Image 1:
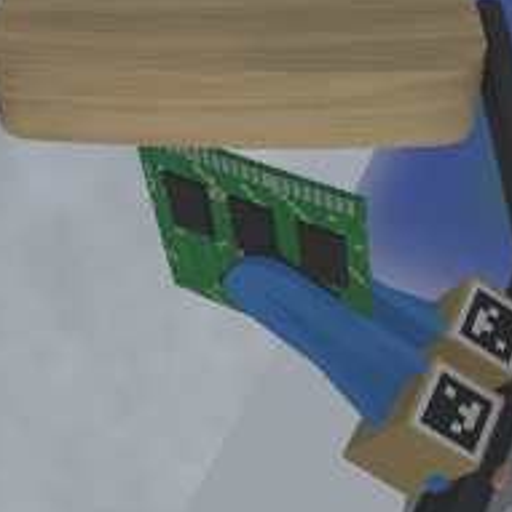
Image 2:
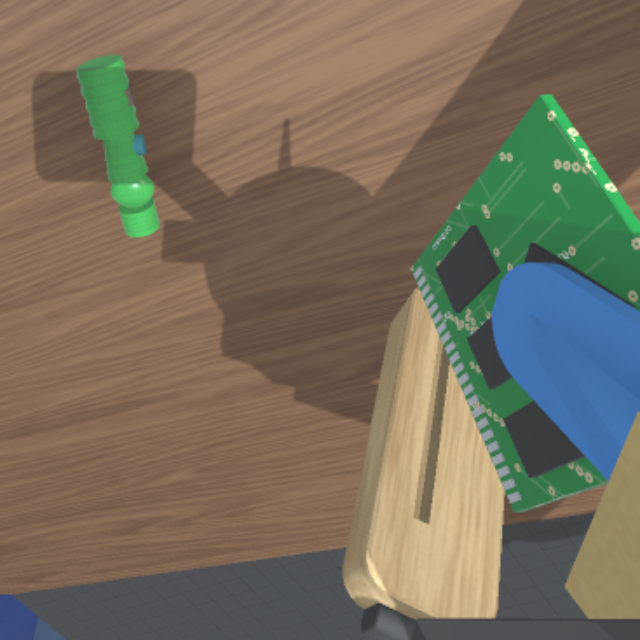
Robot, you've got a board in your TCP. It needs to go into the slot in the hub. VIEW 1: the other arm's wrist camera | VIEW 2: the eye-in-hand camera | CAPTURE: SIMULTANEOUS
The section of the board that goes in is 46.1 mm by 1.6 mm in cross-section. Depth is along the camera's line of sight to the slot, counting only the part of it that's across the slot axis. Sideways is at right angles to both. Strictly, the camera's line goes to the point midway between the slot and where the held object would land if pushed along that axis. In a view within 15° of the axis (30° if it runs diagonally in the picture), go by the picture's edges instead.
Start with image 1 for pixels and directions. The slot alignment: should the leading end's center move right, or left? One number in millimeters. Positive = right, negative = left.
-2.8

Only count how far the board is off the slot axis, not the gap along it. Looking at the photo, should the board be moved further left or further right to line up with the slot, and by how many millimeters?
Further left, 2.8 mm

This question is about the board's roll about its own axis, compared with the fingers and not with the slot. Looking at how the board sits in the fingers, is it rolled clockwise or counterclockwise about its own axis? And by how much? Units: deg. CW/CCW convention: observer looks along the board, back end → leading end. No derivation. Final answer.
4.9° counterclockwise

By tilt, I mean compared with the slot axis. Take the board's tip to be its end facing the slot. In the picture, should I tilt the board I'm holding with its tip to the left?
No

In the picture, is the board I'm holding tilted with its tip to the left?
Yes

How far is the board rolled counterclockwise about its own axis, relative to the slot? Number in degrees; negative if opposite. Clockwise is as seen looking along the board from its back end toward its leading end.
29.7
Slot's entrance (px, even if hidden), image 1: x=220, y=88
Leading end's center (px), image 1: x=240, y=158
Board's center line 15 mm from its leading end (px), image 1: x=250, y=214
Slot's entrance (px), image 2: x=436, y=410
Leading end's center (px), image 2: x=460, y=377
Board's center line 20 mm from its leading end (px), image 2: x=514, y=333
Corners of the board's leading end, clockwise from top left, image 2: x=410, y=270, x=418, y=269, x=521, y=509, x=512, y=510
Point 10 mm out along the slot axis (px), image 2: x=456, y=390
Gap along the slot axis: 18.8 mm
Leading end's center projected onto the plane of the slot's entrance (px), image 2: x=421, y=416
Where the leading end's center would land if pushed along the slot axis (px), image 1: x=237, y=78

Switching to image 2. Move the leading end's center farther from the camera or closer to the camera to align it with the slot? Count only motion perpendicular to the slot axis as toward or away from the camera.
Farther
